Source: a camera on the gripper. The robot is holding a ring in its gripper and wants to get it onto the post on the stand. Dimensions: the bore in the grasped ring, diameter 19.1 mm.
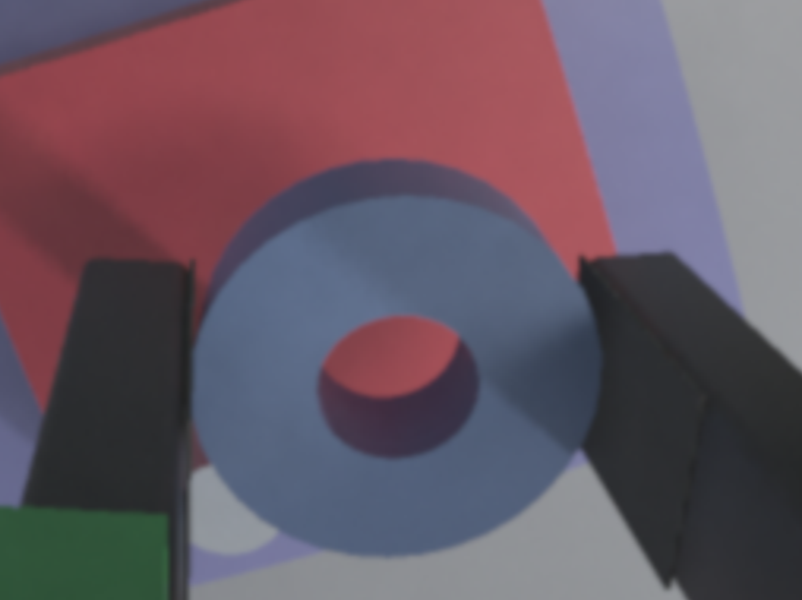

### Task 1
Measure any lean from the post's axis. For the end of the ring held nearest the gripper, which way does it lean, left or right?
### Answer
left

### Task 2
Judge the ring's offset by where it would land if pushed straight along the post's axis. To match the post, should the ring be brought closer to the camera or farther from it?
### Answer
Farther

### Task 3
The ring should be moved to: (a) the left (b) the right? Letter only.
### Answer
a
